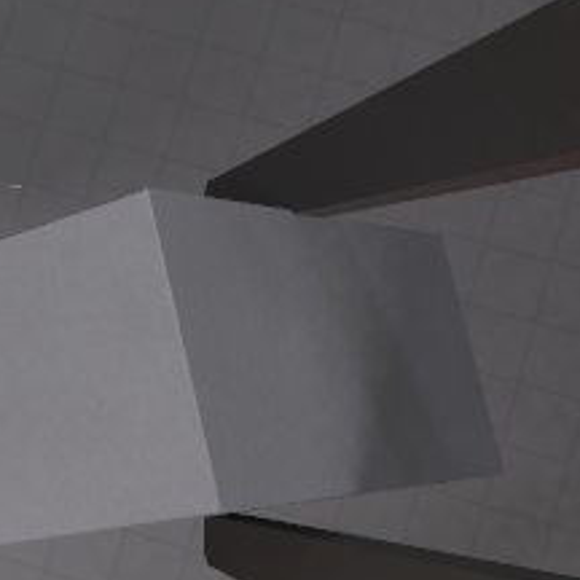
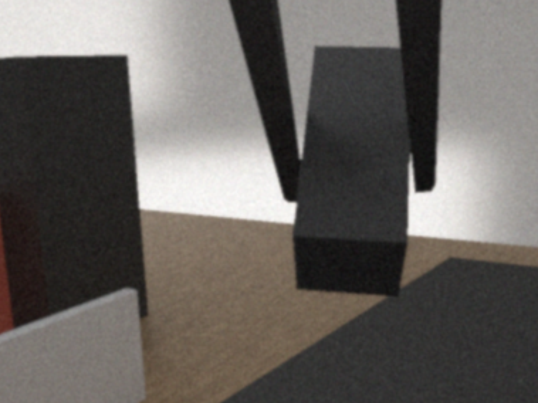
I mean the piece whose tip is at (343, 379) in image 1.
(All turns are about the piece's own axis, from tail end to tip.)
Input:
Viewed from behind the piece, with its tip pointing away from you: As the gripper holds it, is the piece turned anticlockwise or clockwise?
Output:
Anticlockwise
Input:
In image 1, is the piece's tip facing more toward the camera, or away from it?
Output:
Away
